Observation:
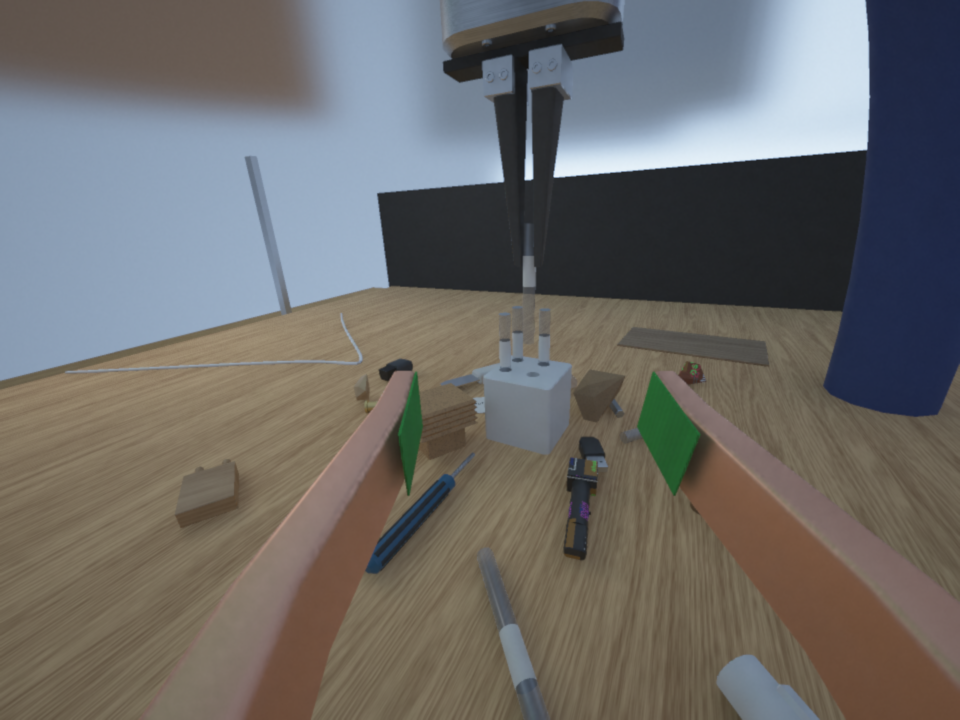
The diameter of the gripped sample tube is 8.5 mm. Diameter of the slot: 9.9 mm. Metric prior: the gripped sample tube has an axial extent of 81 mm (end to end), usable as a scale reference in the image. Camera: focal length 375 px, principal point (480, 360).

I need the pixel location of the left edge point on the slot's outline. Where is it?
(526, 374)

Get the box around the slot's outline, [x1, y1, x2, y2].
[526, 371, 539, 377]

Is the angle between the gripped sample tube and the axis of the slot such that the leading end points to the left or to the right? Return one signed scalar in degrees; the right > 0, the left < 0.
-1

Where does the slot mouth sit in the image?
(532, 374)

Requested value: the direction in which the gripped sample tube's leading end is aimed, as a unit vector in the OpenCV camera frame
[0.02, 0.95, 0.31]

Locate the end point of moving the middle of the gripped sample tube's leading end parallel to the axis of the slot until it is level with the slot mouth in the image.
(527, 375)

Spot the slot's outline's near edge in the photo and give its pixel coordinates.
(532, 377)

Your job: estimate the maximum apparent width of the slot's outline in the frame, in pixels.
13

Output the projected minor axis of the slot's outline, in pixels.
5

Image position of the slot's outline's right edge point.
(539, 374)

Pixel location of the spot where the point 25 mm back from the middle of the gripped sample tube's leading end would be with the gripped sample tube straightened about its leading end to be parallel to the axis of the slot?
(528, 308)

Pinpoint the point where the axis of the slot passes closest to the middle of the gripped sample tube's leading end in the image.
(533, 341)

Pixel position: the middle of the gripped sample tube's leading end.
(528, 342)
